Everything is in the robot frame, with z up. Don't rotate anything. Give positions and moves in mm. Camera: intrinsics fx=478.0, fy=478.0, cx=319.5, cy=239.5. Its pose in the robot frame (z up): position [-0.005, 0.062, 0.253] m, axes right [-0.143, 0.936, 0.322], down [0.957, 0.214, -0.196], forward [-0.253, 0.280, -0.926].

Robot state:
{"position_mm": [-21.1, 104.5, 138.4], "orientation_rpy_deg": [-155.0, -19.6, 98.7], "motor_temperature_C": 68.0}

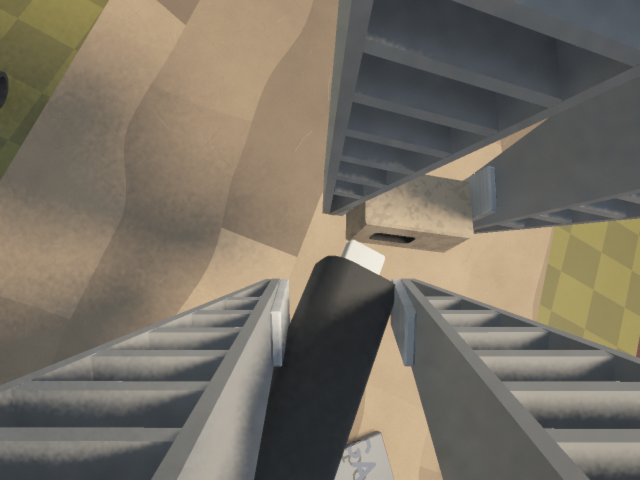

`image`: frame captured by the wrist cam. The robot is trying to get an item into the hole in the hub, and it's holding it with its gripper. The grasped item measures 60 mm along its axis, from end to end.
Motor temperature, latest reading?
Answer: 68.0 C
